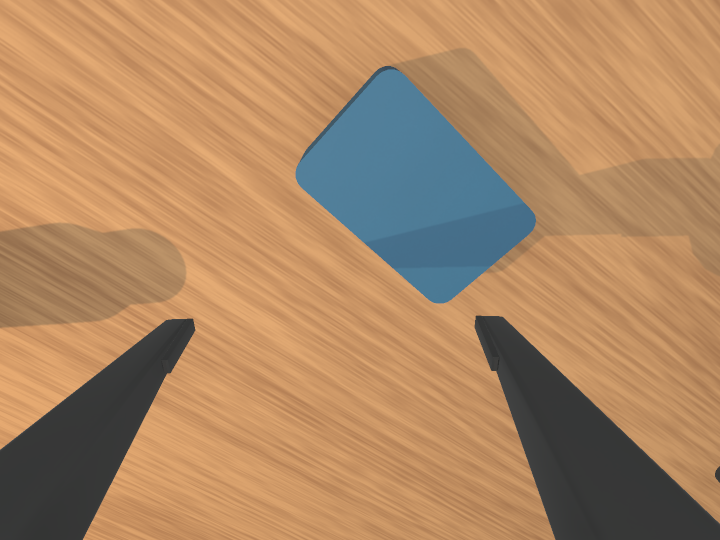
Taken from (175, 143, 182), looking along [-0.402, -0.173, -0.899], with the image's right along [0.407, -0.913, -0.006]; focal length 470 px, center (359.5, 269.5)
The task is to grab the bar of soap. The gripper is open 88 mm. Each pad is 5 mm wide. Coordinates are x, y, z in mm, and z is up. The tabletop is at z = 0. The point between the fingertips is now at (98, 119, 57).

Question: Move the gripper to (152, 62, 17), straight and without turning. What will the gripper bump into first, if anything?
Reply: The bar of soap

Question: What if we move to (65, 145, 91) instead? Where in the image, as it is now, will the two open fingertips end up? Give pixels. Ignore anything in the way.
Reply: (26, 454) and (352, 452)
